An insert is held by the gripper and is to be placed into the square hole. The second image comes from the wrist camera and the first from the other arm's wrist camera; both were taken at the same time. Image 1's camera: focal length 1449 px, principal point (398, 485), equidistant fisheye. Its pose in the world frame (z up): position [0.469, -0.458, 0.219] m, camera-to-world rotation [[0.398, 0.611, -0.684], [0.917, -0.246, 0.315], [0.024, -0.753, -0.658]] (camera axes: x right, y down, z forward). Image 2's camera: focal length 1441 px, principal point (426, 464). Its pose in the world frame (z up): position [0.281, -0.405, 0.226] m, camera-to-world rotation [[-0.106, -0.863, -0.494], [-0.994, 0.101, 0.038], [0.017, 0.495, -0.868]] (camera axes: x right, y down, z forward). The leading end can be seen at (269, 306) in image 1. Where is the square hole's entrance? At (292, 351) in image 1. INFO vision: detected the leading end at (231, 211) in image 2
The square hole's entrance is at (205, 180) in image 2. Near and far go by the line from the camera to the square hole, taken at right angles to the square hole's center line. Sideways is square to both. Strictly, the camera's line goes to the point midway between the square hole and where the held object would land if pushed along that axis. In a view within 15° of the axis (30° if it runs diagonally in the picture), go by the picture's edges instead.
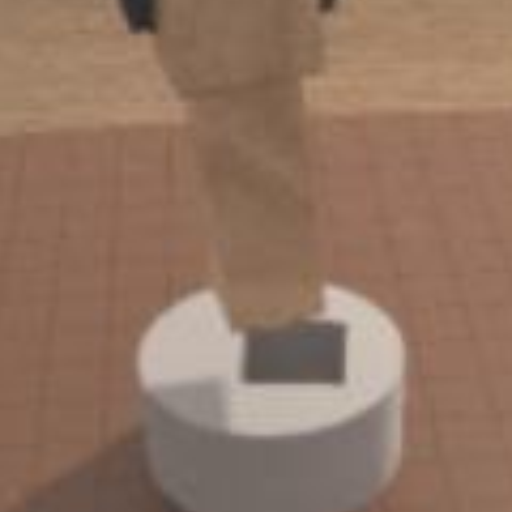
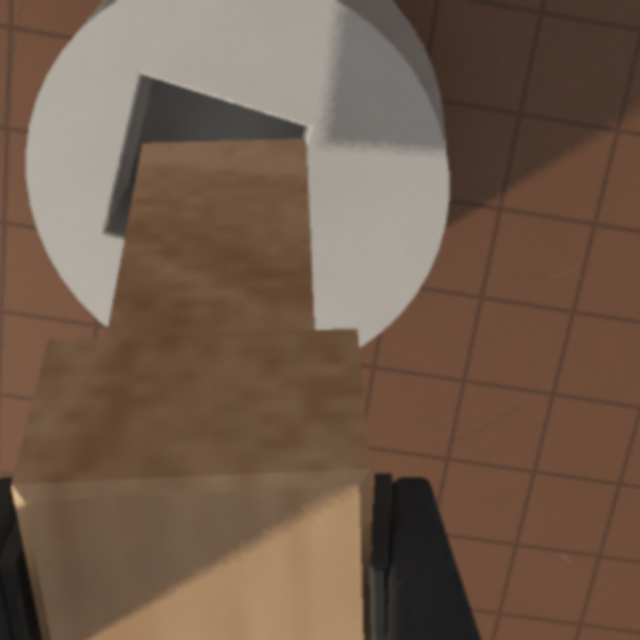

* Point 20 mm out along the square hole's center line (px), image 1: (290, 276)
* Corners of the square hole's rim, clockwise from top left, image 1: (244, 319), (347, 322), (342, 384), (234, 381)
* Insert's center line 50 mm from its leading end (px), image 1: (241, 94)
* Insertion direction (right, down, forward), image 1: [-0.02, 0.75, 0.66]
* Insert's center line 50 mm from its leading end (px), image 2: (218, 418)
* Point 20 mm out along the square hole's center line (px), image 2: (187, 230)
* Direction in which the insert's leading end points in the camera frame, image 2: [-0.08, -0.58, 0.81]
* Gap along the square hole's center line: 13.4 mm
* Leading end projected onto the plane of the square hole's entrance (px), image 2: (240, 179)
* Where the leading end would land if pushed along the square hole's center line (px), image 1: (270, 355)
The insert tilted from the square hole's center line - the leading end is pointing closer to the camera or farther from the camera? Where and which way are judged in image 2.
Closer
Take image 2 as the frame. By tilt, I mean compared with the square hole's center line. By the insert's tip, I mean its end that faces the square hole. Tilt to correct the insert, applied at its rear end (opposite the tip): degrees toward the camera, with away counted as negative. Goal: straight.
4°
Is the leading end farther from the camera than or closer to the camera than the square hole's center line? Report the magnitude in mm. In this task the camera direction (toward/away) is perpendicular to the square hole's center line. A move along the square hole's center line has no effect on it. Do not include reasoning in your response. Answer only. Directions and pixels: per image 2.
Closer, 2.0 mm
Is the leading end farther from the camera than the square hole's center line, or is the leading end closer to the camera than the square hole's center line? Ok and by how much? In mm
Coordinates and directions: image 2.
Closer, 2.0 mm
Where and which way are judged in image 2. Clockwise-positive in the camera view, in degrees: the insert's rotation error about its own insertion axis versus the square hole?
-18°
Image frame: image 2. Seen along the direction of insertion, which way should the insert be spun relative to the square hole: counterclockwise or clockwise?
It should be spun clockwise.
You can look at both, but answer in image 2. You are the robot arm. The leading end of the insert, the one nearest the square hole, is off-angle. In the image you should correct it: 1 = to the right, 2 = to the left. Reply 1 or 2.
1
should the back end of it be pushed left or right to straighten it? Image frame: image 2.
left
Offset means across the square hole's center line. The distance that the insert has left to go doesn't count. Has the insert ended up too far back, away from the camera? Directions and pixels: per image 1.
No
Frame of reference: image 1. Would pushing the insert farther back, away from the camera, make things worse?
No
